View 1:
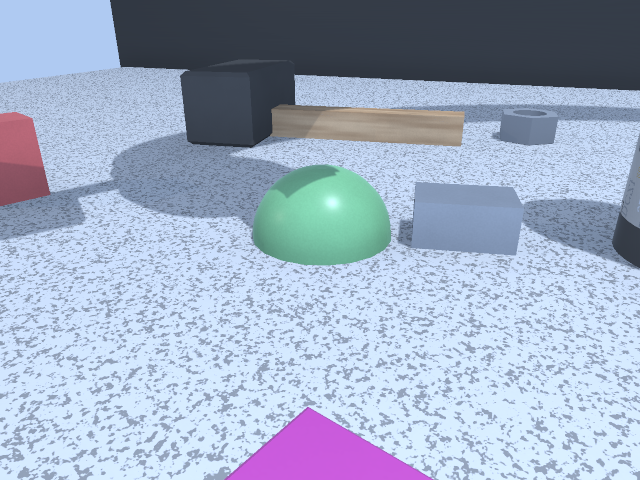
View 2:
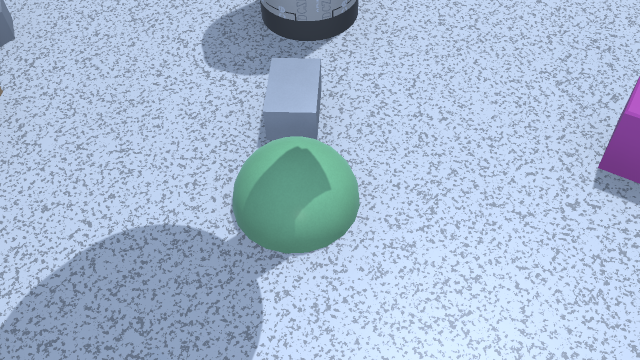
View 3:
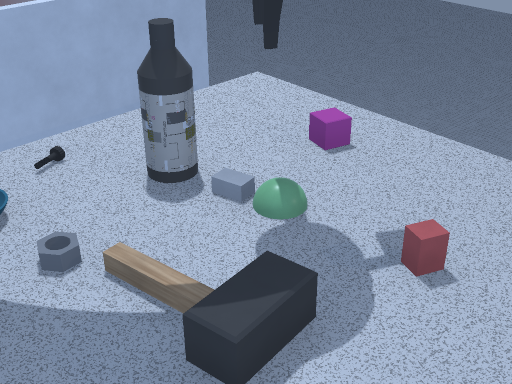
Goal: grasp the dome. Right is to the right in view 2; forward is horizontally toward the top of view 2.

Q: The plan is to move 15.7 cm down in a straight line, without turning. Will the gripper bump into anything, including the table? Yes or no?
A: No
